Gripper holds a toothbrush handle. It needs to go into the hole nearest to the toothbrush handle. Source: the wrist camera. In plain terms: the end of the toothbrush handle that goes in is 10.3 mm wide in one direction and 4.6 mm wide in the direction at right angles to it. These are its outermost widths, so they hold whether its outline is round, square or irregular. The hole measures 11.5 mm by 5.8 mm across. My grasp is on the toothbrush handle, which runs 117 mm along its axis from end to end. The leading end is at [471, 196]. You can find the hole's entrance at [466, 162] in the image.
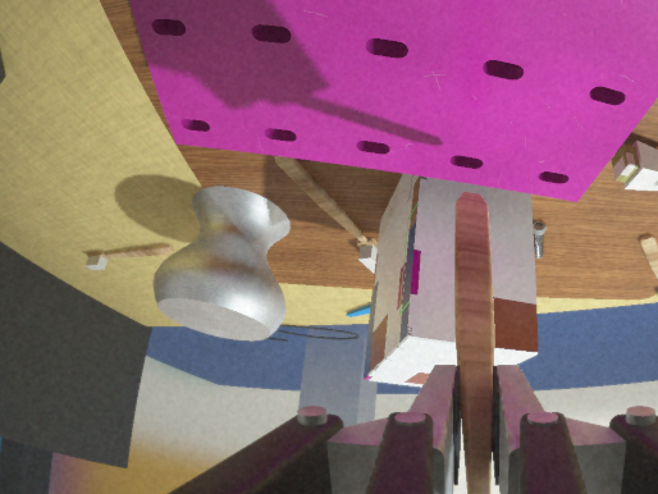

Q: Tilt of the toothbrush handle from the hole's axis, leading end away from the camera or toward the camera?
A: away

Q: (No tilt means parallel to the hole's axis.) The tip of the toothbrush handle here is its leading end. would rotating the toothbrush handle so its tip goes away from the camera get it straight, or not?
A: no

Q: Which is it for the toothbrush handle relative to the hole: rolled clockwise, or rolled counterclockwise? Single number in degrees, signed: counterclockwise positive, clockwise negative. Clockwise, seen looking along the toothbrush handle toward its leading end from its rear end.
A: -2.9

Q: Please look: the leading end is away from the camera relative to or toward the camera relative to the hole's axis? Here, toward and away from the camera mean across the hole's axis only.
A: toward

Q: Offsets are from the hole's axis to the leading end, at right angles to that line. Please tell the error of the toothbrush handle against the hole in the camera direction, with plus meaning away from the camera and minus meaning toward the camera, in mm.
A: -7 mm

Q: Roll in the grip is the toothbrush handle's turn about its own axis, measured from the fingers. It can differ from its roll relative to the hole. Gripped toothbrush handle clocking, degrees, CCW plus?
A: -17.4°

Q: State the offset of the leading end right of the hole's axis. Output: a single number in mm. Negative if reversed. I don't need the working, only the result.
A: 2

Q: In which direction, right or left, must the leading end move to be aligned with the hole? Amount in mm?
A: left, 2 mm

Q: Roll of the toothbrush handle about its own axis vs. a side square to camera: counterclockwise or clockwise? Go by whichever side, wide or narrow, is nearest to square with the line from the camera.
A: clockwise
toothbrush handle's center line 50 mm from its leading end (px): [475, 347]
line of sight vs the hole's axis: 51.5 degrees
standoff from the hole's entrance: 19 mm
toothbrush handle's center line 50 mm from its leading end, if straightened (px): [468, 356]
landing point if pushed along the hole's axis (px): [472, 149]
